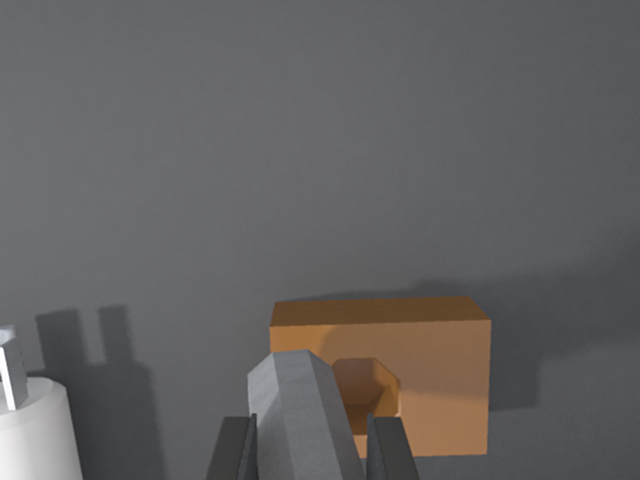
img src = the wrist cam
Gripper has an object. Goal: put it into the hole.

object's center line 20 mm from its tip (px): (304, 455)
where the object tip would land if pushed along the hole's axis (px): (291, 356)
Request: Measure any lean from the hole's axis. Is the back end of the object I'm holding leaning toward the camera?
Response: No.
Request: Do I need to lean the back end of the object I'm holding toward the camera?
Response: Yes.
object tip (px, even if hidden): (289, 380)
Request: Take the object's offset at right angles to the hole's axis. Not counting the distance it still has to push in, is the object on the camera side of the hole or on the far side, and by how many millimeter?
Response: On the camera side, 11.8 mm.
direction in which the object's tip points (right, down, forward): [-0.18, -0.45, 0.87]
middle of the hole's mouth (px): (357, 399)
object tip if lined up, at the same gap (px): (361, 426)
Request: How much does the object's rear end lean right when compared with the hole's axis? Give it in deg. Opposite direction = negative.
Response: 9.4
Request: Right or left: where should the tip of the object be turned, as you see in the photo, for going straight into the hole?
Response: right
